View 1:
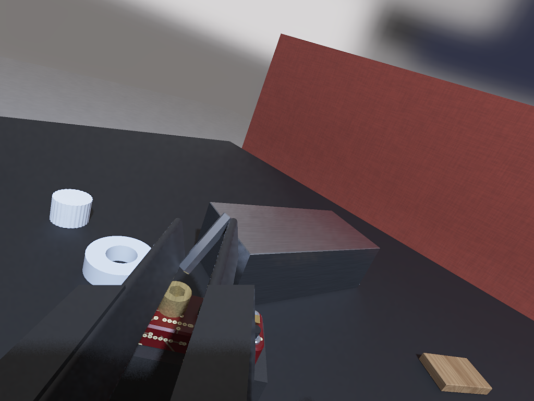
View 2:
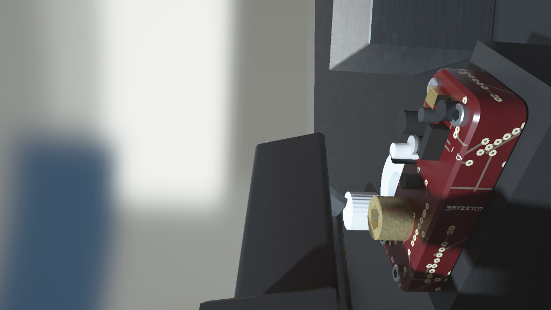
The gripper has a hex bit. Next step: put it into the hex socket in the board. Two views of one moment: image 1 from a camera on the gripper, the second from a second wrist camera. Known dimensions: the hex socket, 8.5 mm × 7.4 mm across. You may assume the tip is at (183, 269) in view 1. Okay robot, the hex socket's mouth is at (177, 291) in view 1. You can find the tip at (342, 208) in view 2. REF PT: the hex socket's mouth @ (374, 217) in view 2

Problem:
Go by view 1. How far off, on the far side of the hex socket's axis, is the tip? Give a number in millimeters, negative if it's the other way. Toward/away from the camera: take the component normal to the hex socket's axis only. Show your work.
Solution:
View 1: tip at (183, 269), hex socket at (177, 291)
View 2: tip at (342, 208), hex socket at (374, 217)
Let g be the gap along the axis, d the offset away from view 1's camera, and s the offset to the right in view 1
s ≈ -0.3 mm
In view 1 it looks 10.4 mm out along the axis: 0.76 g + 0.65 d = 10.4
In view 2 it looks -2.6 mm across the axis (down is positive): -0.68 d - 0.74 s = -2.6
Solving: g = 10.1 mm, d = 4.1 mm
=> 4.1
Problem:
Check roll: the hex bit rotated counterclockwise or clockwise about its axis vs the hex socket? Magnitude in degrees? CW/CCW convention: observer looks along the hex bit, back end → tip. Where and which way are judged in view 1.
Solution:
0 degrees
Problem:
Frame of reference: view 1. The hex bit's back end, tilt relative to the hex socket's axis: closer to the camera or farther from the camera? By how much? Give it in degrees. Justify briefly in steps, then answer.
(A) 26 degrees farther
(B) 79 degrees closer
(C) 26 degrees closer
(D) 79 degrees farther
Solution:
If it were straight, the hex bit would be seen about 53° from end-on
It's seen about 79° from end-on
Its back end leans 79 - 53 = 26° farther from the camera, so its tip points closer to the camera
=> A
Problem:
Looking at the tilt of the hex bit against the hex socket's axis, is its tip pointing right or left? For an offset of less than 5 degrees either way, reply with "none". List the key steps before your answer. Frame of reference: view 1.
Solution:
Tip at (183, 269)
30 mm back along its center line: (223, 223)
If it were straight, that would be at (199, 217)
The difference has a component of 25.3 px right
At about 2.09 px/mm, that's 25.3 / 2.09 = 12.1 mm
Its back end leans asin(12.1 / 30) = 24° that way, so its tip points left
=> left
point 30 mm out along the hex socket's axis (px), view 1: (193, 240)
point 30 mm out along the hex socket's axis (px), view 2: (284, 214)
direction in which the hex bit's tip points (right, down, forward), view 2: [0.81, 0.59, -0.03]
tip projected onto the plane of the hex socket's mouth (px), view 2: (371, 209)
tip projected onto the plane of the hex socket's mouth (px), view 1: (178, 285)
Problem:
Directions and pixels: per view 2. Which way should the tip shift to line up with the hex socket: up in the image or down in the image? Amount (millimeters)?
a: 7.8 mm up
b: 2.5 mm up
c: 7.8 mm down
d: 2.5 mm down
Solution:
d
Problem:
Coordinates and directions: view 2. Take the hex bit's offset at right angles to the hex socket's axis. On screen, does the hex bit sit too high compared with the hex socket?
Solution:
Yes
